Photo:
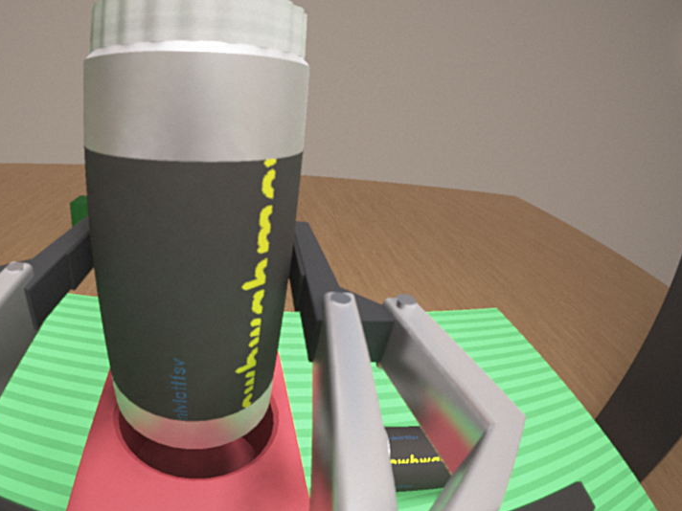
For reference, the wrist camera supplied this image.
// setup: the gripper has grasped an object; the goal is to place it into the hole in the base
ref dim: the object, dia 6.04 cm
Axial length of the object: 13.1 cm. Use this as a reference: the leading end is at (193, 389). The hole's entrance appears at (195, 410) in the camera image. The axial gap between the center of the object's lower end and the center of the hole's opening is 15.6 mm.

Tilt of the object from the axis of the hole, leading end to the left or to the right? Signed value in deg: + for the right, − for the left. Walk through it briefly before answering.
Leading end at (193, 389)
50 mm back along its center line: (191, 283)
If it were straight, that would be at (192, 283)
The difference has a component of 0.4 px to the left
At about 3.12 px/mm, that's 0.4 / 3.12 = 0.1 mm
Its upper end leans asin(0.1 / 50) = 0° that way
Answer: 0

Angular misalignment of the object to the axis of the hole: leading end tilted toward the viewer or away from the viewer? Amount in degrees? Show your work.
If it were straight, the object would be seen about 43° from end-on
It's seen about 43° from end-on
Its upper end leans 43 - 43 = 0°
Answer: 0 degrees

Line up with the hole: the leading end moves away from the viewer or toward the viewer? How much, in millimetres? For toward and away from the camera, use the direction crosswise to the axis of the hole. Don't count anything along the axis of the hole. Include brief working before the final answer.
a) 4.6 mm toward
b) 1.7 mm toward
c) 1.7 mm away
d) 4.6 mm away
Leading end at (193, 389), hole at (195, 410)
Gap along the axis ≈ 15.6 mm
Pushed straight in, it lands at (193, 413)
Its miss has a component of 3.0 px toward the viewer
Scale that way ≈ 1.75 px/mm
Offset = 3.0 / 1.75 = 1.7 mm
Answer: c
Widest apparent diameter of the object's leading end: 142 px
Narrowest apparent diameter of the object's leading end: 101 px
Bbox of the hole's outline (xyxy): [118, 360, 274, 476]
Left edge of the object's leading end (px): (122, 387)
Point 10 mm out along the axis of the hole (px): (195, 396)
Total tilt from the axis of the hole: 0 degrees
